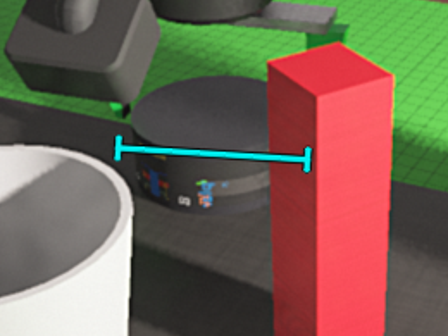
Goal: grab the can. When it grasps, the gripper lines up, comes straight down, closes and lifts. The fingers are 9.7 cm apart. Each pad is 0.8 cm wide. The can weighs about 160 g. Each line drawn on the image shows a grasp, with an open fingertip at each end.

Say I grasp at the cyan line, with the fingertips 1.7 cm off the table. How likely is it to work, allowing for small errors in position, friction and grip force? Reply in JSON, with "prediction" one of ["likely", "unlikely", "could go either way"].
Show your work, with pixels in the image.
Open fingertips: (118, 148) and (307, 159)
Way in: clear.
The fingers overlap it by 1.8 cm from their tips.
Width at the pads: 8.2 cm
Once gripped, the pads press on it about 15° from head-on.
Weight: about 160 g
Center of mass: (217, 141), 1.2 cm horizontally from the middle of where it's gripped
The pads can hold that.
Answer: {"prediction": "likely"}
